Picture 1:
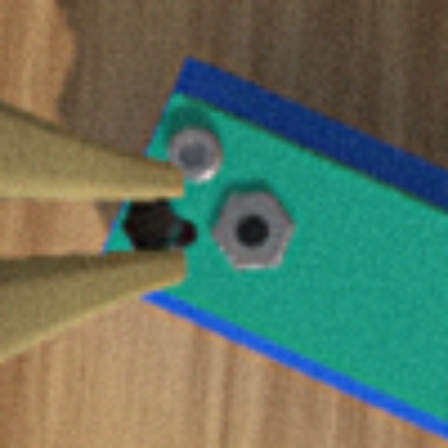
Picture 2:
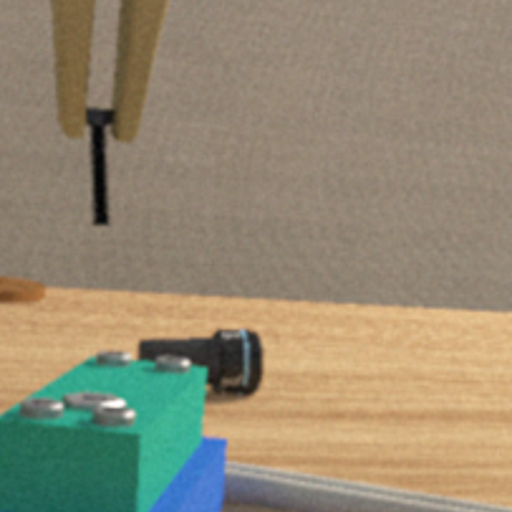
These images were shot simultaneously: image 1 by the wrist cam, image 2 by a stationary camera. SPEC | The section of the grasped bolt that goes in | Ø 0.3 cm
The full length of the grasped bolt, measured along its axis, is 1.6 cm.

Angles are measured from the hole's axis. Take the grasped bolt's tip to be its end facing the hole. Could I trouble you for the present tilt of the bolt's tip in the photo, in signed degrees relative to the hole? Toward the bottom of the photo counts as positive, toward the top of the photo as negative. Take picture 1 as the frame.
+4°
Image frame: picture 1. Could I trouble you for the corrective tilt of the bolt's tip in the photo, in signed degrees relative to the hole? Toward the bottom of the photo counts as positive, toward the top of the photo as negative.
-4°
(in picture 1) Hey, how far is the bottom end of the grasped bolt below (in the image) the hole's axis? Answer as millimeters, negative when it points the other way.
0.0
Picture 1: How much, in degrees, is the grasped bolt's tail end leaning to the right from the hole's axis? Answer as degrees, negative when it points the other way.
3
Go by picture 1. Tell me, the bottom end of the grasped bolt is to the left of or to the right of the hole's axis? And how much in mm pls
1.0 mm left
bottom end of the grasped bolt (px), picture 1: x=184, y=233
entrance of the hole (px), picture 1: x=251, y=230
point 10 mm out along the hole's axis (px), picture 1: x=231, y=232
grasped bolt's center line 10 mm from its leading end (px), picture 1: x=162, y=227
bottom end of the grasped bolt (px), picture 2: x=101, y=224
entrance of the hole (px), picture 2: x=93, y=398
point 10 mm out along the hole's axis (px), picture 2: x=96, y=333
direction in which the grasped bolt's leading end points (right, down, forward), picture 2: [0.00, 0.97, 0.25]
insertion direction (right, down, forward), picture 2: [-0.09, 0.96, 0.28]
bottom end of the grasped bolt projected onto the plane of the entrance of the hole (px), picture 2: x=94, y=399
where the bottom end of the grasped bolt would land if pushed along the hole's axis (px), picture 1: x=243, y=230
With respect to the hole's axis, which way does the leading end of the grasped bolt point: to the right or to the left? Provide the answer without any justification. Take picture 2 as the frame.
right
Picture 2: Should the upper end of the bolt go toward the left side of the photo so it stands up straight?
No
